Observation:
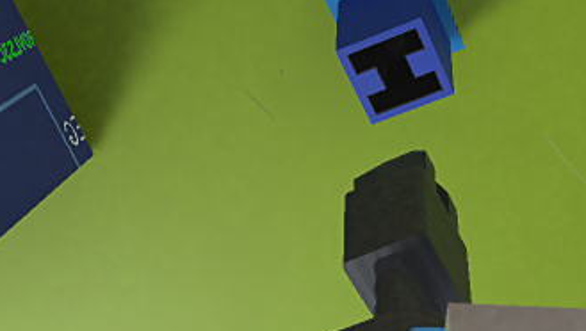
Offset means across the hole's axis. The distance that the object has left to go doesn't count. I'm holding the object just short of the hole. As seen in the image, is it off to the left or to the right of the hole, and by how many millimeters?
To the right, 1 mm
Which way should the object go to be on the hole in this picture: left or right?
left
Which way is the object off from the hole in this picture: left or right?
right
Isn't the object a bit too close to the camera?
No
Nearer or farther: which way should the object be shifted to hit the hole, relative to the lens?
Nearer
